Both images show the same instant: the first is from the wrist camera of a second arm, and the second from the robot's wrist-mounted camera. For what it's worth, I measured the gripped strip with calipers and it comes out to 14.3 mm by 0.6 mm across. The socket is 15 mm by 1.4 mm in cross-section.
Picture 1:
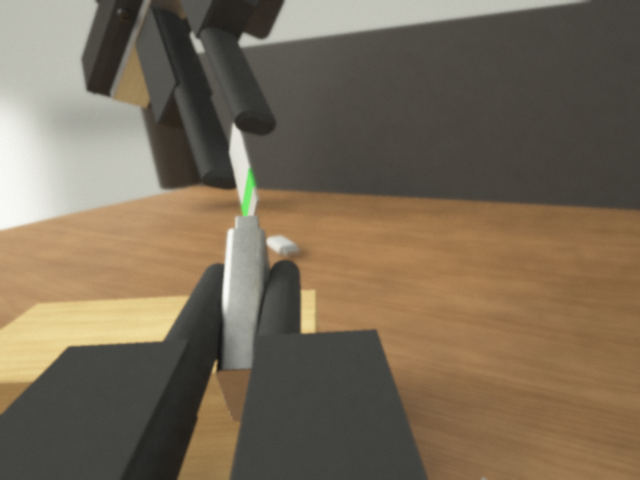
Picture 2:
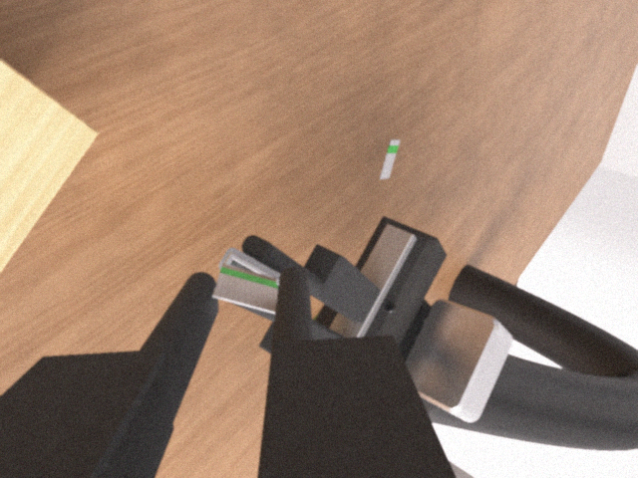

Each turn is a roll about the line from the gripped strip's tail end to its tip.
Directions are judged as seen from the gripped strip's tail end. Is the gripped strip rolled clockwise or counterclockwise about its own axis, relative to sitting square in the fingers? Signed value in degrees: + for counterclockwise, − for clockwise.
-21
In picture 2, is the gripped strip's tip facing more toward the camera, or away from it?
away
